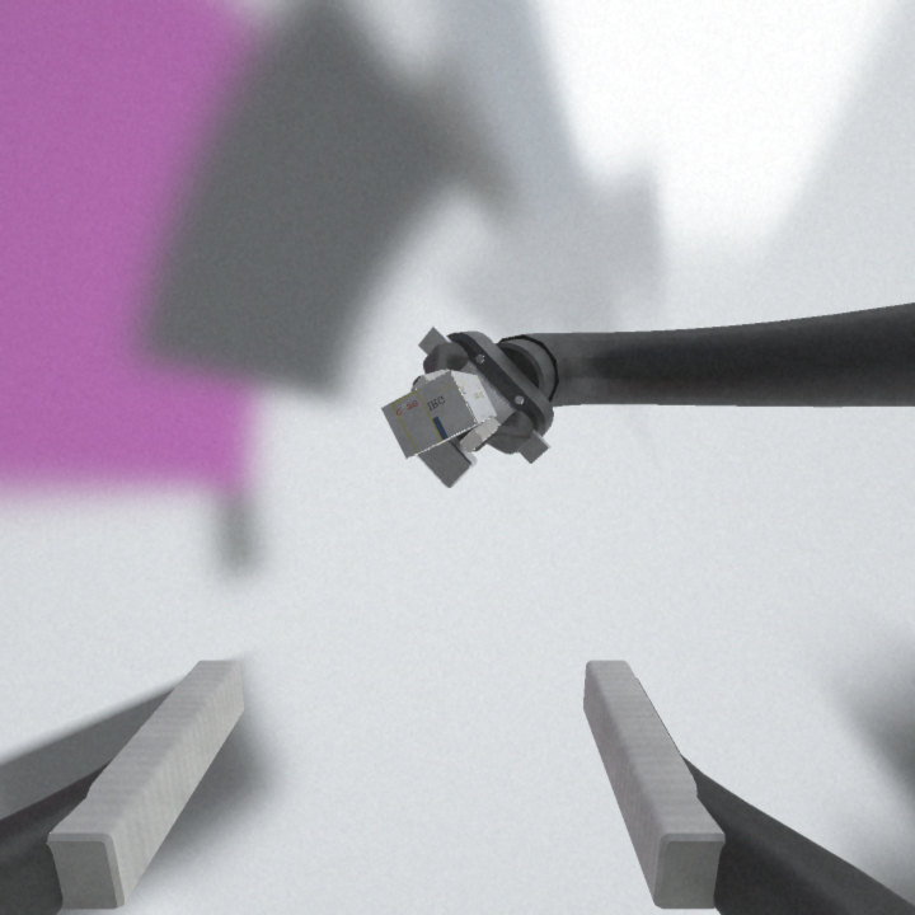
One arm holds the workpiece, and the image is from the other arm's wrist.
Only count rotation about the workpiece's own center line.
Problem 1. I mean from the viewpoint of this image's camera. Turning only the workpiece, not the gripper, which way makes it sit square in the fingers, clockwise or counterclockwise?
Counterclockwise
